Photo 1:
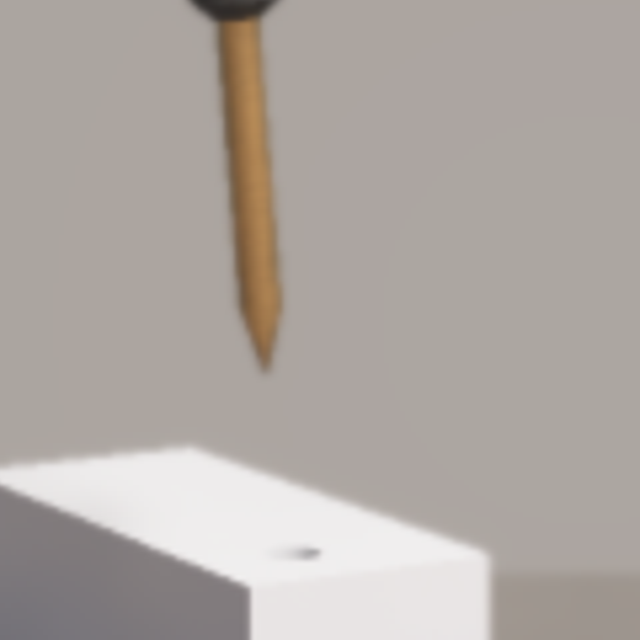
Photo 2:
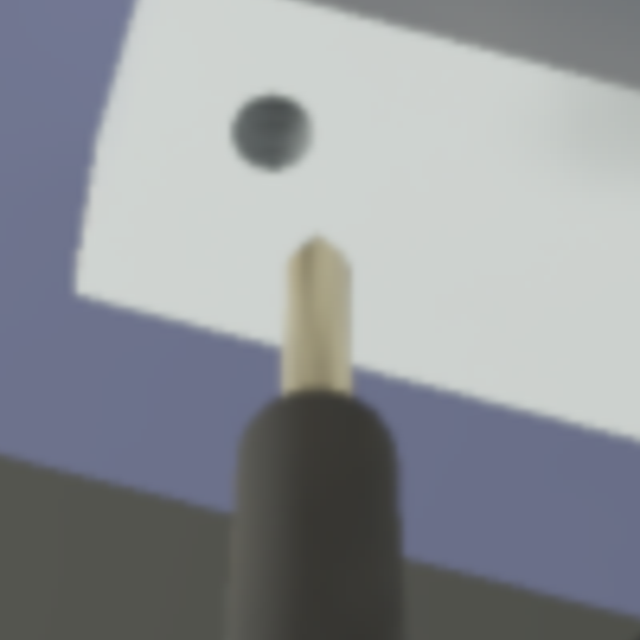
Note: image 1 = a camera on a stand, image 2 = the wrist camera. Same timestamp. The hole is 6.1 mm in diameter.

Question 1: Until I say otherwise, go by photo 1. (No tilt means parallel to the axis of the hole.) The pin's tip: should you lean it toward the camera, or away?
toward

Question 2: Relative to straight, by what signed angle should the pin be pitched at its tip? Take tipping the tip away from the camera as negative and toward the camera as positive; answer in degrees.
+4°

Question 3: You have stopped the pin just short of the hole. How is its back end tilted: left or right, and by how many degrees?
Left, 4°

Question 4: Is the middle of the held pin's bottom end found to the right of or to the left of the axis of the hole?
left

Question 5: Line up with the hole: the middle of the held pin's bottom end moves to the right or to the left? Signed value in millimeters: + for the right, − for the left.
2.5

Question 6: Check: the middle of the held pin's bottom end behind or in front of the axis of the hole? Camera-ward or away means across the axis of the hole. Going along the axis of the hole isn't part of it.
behind

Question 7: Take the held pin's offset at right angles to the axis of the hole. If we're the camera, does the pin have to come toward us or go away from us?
toward us
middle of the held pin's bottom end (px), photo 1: (266, 372)
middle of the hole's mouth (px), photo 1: (292, 553)
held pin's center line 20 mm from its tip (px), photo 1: (249, 171)
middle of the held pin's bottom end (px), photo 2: (317, 238)
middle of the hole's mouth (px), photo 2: (272, 132)
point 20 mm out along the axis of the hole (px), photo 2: (267, 257)
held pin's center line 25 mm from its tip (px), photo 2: (317, 381)
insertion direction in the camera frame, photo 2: [0.02, -0.34, 0.94]
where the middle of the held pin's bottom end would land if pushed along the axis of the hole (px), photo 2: (319, 129)
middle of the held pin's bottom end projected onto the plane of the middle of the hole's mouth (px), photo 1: (266, 548)

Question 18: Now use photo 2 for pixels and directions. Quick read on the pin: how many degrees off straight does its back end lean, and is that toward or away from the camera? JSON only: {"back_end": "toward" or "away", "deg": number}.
{"back_end": "toward", "deg": 6}

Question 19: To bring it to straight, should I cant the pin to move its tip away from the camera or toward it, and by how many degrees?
Tip toward the camera, 6°
